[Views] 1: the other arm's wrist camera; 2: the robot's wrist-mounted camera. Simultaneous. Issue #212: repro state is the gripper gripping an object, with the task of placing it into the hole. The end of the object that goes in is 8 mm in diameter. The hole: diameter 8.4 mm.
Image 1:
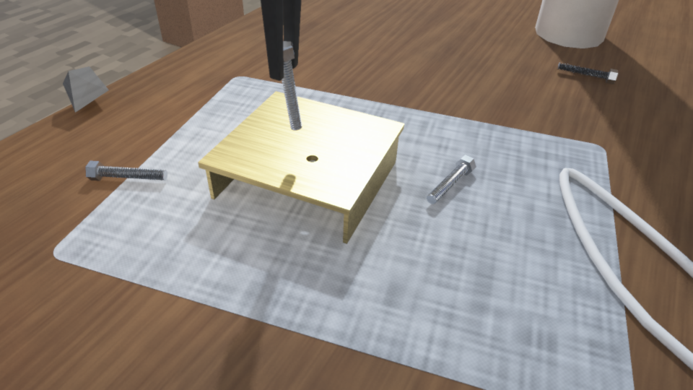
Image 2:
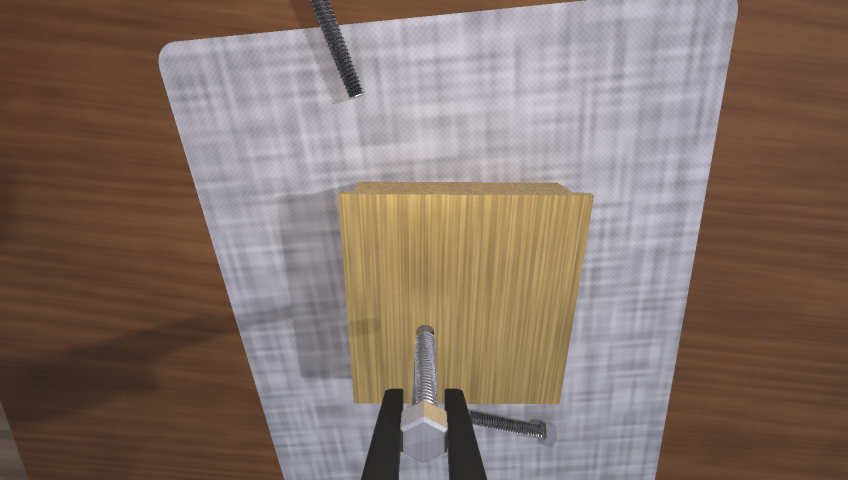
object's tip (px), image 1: [296, 127]
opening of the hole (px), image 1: [312, 158]
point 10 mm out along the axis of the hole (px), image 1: [312, 146]
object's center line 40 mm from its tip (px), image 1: [286, 70]
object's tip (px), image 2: [425, 339]
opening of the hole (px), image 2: [425, 332]
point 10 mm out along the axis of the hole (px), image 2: [425, 345]
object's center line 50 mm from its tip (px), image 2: [424, 426]
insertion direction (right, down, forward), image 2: [0.00, -0.35, 0.94]
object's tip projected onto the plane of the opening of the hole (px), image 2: [425, 312]
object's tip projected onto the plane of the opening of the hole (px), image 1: [297, 154]
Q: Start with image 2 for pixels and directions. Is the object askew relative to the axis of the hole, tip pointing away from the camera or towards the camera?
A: away
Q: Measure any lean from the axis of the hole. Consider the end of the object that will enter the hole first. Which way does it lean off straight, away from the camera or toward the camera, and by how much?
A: Away from the camera, 8°
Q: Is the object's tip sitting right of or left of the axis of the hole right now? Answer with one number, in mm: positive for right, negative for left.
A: 0.1
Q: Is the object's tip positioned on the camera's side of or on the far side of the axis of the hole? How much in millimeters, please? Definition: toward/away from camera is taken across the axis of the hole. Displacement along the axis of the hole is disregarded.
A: camera's side, 11.0 mm
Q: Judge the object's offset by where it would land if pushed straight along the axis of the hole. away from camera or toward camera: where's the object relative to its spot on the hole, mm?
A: toward camera, 11.0 mm
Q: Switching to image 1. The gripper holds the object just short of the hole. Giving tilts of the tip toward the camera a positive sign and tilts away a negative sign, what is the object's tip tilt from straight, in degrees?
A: +3°
